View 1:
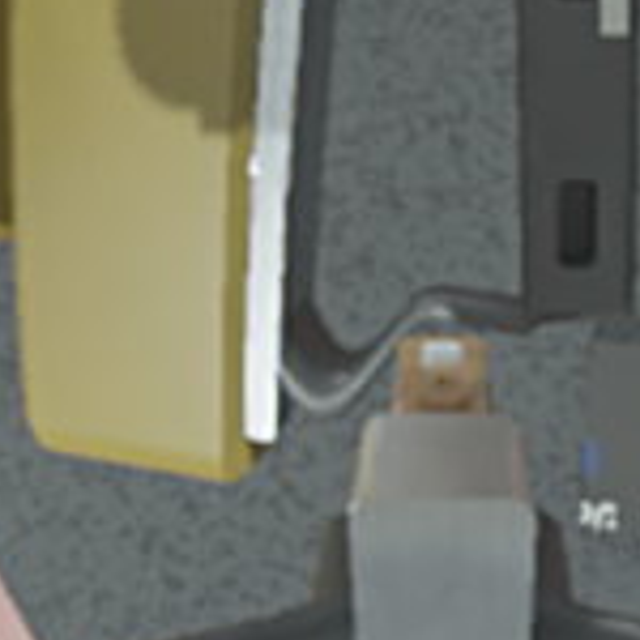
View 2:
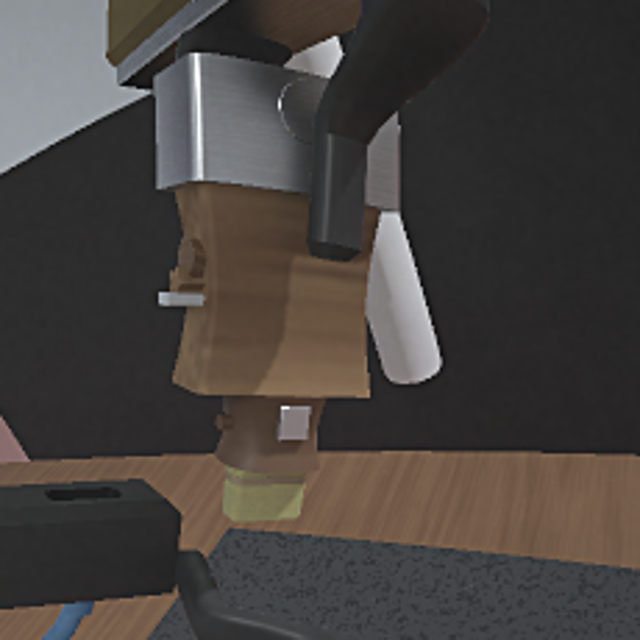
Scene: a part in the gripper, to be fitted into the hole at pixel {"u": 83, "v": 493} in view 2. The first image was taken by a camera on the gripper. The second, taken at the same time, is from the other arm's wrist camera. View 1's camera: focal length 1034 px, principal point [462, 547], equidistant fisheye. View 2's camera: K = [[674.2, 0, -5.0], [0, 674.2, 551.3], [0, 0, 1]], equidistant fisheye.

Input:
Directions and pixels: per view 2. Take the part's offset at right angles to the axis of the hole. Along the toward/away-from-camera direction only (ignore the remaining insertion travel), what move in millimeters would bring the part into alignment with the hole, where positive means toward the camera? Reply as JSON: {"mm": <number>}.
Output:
{"mm": -9}
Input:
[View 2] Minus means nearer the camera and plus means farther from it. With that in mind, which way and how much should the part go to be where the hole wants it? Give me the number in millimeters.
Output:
+9 mm
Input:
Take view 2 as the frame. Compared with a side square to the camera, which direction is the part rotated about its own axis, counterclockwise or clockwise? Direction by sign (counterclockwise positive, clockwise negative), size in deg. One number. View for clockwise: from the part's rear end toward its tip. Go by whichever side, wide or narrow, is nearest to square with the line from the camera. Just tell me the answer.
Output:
30
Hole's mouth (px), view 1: [577, 224]
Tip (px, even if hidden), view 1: [443, 385]
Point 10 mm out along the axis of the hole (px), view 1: [585, 240]
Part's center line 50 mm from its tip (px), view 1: [443, 543]
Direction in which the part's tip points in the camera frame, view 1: [-0.02, -0.52, 0.85]
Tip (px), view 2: [261, 514]
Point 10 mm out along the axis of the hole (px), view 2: [85, 443]
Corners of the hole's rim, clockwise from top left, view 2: [42, 490], [114, 487], [124, 497], [50, 501]
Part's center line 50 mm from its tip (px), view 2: [281, 219]
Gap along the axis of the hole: 2 mm
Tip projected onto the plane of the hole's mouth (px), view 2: [259, 527]
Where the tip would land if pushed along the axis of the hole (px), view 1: [443, 380]
